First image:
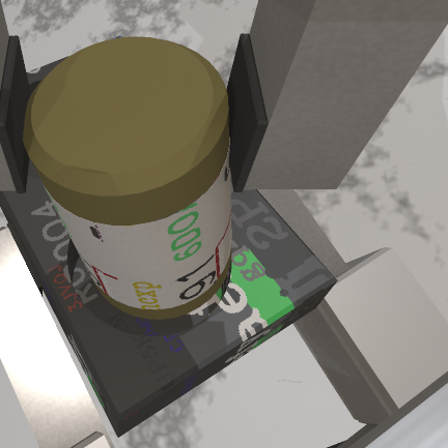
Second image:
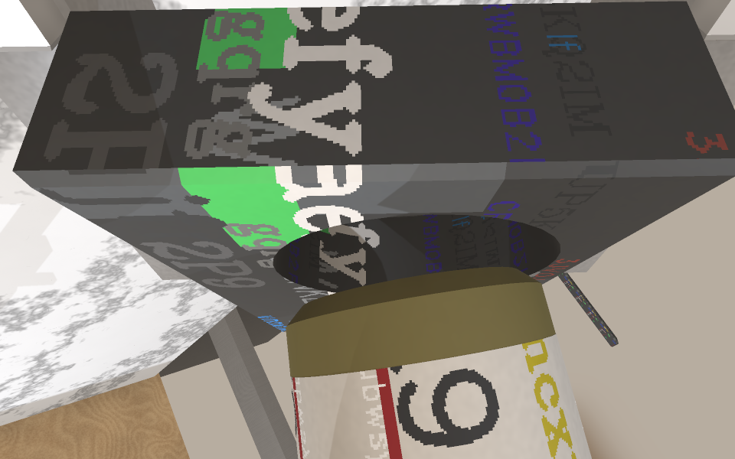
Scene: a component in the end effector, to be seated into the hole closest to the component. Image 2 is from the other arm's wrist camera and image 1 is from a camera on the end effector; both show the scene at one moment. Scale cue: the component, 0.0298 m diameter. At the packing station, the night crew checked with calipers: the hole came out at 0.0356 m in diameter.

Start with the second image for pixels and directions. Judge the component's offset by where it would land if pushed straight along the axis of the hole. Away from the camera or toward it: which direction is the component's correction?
Away from the camera.
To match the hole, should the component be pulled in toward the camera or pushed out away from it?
Pushed out
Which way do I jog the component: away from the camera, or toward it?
away
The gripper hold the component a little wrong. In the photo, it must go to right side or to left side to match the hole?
Right side
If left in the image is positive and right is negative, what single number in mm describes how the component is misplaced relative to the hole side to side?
+0.7 mm
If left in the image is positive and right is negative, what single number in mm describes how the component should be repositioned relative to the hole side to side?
-0.7 mm
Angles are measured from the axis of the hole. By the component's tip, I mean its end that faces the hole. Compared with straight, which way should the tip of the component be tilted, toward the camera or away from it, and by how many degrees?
Away from the camera, 6°
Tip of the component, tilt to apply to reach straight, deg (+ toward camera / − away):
-6°
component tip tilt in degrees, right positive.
-7
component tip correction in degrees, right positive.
7
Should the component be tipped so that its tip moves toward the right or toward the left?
Its tip should move toward the right.
